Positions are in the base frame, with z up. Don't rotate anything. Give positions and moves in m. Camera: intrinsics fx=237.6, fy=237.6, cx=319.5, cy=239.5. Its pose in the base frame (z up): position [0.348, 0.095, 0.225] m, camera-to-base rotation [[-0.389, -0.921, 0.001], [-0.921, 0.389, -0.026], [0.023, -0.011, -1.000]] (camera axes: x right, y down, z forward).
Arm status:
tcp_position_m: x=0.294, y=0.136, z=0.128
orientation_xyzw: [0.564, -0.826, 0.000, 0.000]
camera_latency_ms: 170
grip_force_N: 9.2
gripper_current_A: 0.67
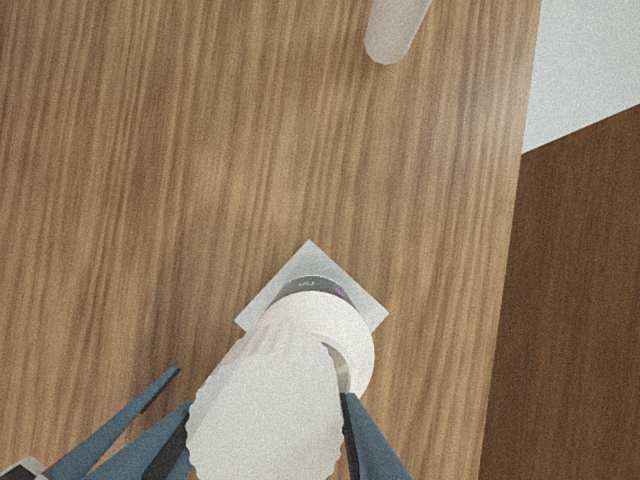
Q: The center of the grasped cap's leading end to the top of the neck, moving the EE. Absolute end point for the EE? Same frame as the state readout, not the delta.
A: x=0.286, y=0.123, z=0.126
